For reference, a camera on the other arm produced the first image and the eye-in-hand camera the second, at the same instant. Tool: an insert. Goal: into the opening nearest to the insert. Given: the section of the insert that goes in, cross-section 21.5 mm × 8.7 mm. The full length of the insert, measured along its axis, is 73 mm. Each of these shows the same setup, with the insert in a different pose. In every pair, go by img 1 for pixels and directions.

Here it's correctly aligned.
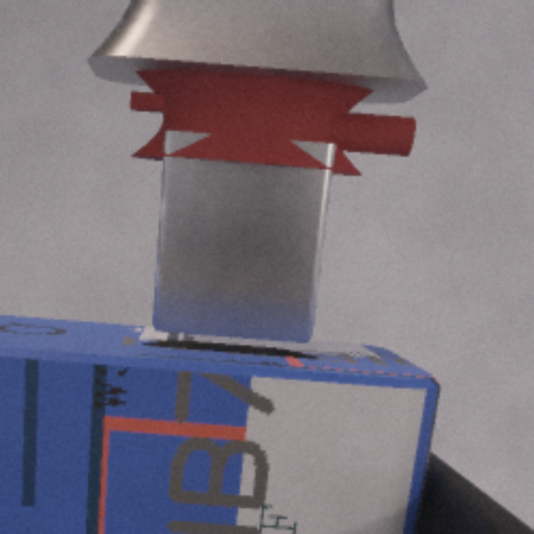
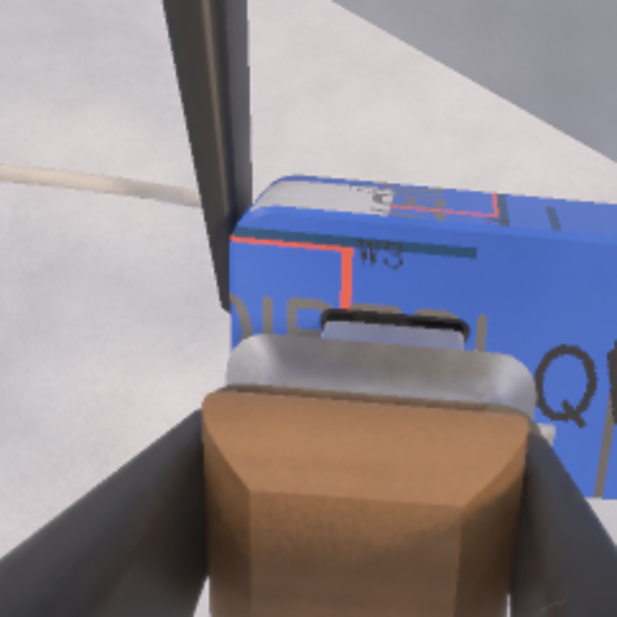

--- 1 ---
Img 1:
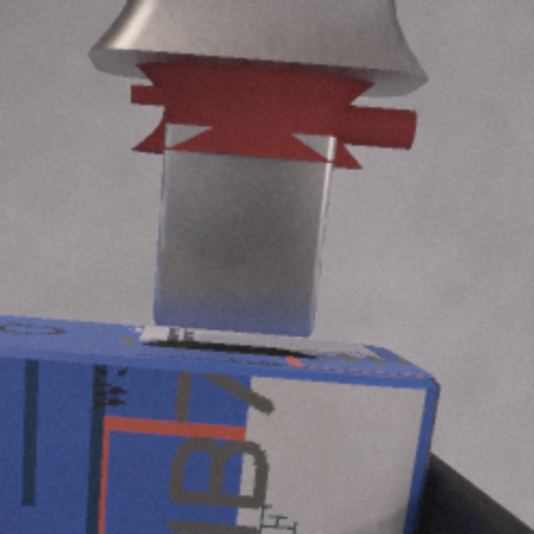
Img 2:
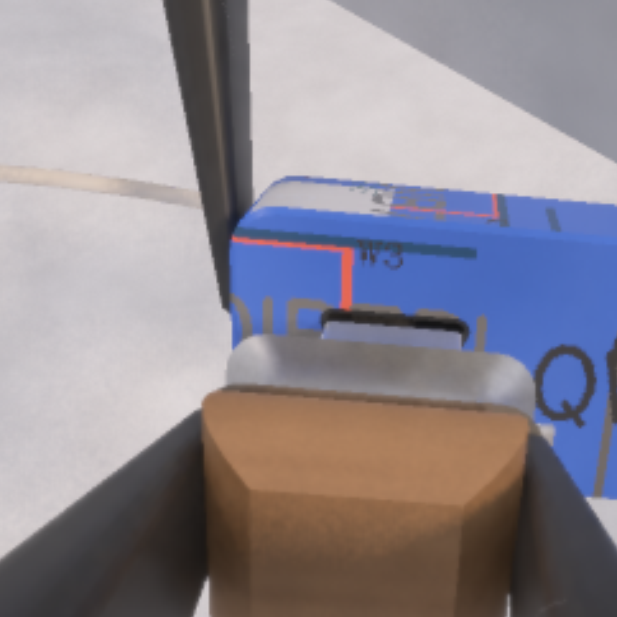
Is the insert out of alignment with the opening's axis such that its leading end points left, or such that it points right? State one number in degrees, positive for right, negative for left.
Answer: 0
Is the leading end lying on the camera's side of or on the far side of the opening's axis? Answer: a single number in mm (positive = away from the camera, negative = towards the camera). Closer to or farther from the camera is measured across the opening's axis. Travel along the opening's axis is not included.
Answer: 0
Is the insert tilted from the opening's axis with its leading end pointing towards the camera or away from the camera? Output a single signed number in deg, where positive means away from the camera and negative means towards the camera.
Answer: 0
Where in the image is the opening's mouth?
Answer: [229, 348]
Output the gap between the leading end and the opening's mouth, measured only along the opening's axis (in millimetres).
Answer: 3 mm

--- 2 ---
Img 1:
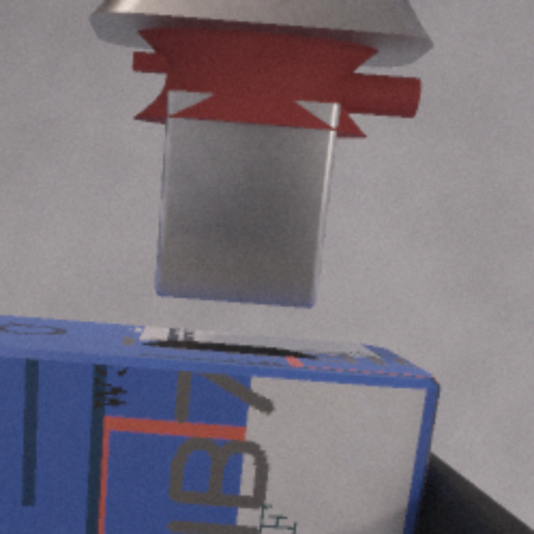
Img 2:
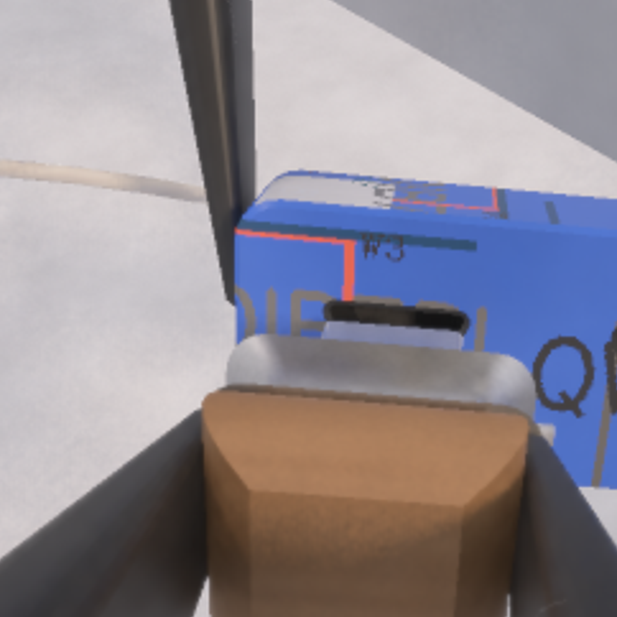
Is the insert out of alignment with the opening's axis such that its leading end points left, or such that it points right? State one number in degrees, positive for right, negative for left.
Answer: 0
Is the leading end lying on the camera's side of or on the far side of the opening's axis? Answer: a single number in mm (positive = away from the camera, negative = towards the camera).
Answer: 0
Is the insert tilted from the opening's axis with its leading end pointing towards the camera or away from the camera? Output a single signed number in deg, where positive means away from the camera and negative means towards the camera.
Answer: 0
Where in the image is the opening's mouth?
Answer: [229, 348]
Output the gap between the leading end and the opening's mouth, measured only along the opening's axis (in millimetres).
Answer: 6 mm

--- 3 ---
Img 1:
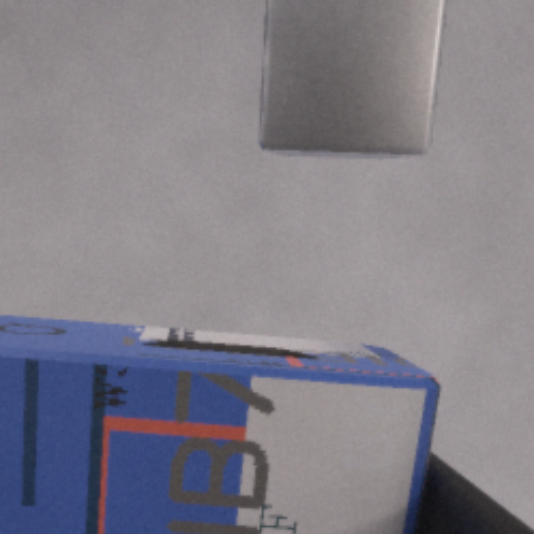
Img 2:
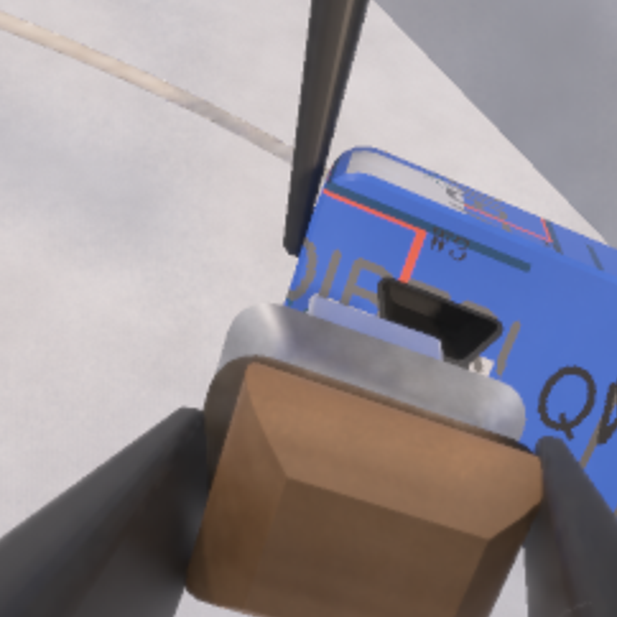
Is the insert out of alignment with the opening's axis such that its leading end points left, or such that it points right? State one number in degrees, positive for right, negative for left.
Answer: +2
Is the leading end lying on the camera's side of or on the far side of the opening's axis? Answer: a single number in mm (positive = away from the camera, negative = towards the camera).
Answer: 0
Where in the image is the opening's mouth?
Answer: [229, 348]
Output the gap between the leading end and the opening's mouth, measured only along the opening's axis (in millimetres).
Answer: 25 mm
